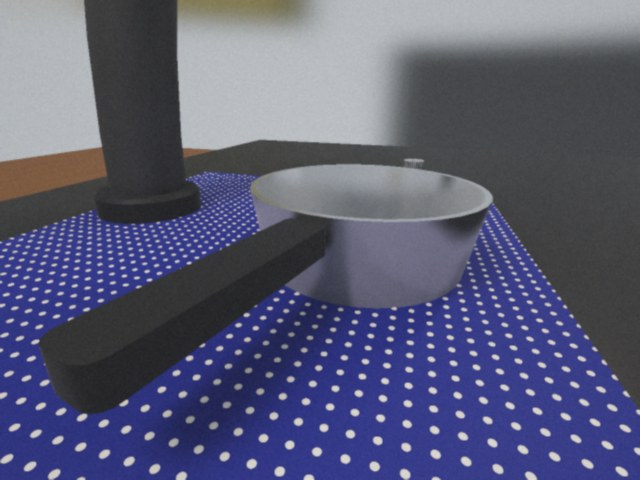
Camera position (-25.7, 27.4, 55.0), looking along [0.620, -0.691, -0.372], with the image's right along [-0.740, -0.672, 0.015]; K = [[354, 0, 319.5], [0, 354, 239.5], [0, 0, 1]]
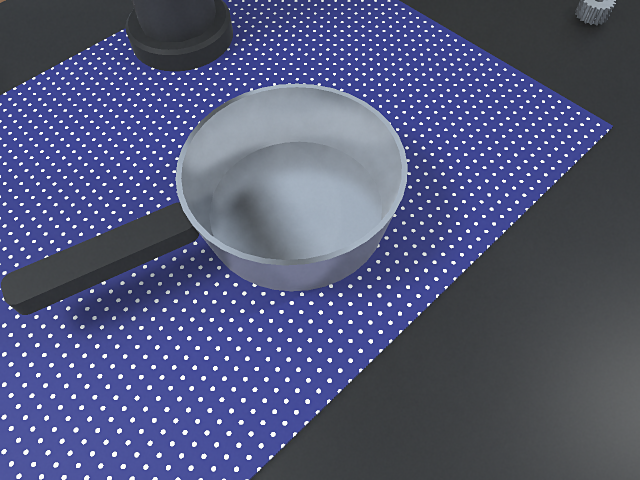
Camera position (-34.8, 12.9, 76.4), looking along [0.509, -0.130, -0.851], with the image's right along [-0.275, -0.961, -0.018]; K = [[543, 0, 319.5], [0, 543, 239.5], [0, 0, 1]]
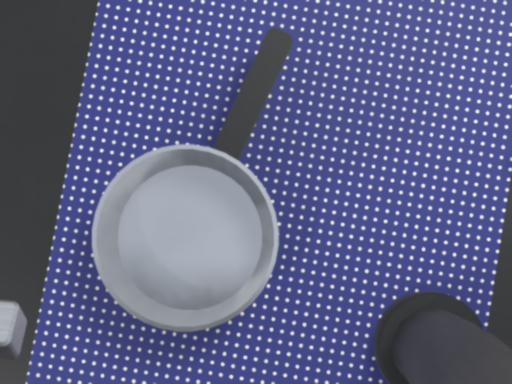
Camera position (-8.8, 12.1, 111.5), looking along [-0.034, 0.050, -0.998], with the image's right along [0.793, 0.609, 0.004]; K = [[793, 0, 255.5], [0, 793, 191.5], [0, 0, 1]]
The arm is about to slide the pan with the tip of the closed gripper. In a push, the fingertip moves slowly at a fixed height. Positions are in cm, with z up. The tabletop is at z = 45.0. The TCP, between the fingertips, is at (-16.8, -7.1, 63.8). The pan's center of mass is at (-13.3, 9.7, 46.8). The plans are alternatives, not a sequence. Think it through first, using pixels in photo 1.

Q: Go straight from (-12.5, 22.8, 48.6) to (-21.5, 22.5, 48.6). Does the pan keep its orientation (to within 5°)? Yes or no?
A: Center of mass: (359, 235)
Path: (144, 274) to (325, 391)
Looking along the push, its line passes 13.0 cm right of the center of mass.
Pushing on the right turns it counterclockwise.
Answer: No

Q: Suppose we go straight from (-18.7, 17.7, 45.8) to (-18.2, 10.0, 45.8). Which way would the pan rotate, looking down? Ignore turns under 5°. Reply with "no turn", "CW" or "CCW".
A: Center of mass: (359, 235)
Path: (350, 342) to (426, 276)
Looking along the push, its line passes 4.9 cm right of the center of mass.
Pushing on the right turns it counterclockwise.
Answer: CCW
